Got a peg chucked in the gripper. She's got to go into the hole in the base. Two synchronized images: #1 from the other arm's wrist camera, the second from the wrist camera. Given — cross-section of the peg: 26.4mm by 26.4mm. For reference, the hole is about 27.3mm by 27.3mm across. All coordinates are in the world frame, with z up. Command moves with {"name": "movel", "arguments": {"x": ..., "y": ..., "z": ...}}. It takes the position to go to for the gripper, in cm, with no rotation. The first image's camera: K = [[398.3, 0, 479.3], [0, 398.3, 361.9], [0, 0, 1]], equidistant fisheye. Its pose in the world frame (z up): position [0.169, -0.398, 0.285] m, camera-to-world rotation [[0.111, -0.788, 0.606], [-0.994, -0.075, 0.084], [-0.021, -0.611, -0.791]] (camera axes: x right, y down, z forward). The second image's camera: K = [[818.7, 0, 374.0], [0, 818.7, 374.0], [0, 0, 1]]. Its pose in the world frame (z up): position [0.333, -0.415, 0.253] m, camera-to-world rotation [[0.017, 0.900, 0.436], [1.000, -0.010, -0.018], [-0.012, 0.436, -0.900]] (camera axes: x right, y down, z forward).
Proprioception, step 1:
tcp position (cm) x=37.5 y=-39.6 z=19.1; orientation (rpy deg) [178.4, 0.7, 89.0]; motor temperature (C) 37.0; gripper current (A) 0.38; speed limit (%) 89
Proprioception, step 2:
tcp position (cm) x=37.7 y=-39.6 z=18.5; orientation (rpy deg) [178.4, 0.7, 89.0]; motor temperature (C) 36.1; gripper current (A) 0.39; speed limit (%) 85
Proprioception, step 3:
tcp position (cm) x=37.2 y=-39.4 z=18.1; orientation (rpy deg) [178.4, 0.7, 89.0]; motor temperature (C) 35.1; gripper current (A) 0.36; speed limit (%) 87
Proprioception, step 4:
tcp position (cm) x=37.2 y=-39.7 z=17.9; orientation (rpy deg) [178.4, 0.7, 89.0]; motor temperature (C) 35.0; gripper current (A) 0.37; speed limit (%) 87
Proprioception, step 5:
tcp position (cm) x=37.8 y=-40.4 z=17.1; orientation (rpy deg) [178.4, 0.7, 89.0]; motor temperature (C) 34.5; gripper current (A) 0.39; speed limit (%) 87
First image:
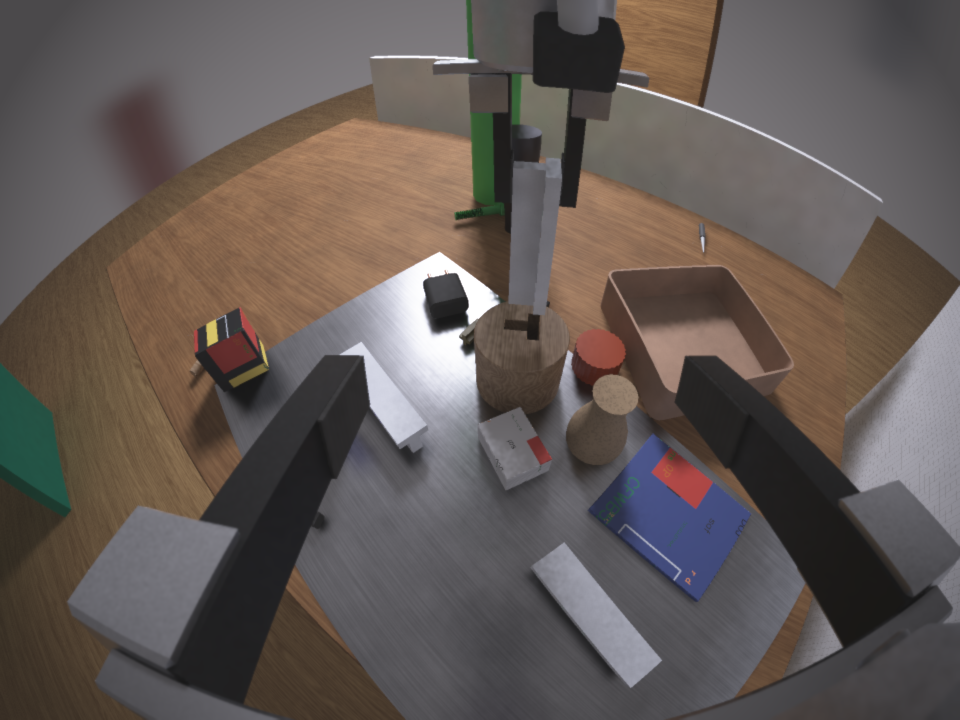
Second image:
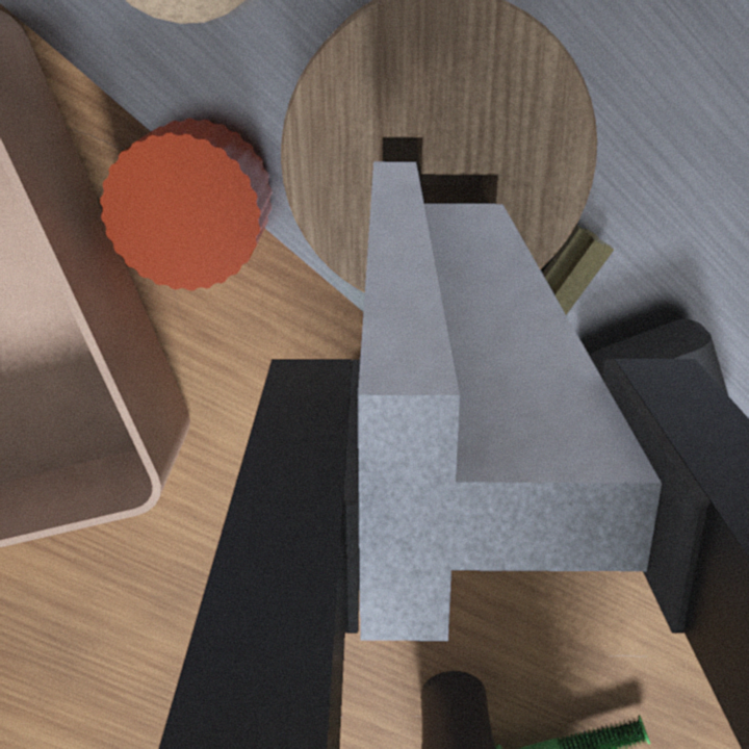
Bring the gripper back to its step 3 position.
{"name": "movel", "arguments": {"x": 37.2, "y": -39.4, "z": 18.1}}
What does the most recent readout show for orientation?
[178.4, 0.7, 89.0]
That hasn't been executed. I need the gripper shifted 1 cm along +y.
{"name": "movel", "arguments": {"x": 37.8, "y": -39.4, "z": 17.1}}
